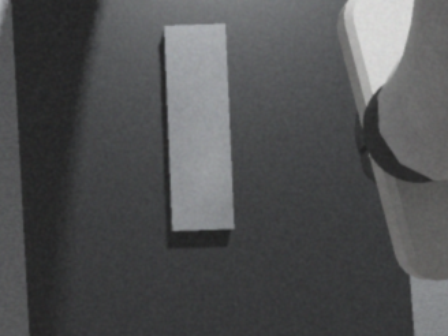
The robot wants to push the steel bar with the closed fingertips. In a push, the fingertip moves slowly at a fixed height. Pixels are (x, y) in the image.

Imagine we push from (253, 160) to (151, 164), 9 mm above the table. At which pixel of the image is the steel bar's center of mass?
(197, 128)

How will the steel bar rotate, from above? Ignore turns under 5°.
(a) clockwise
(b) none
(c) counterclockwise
a
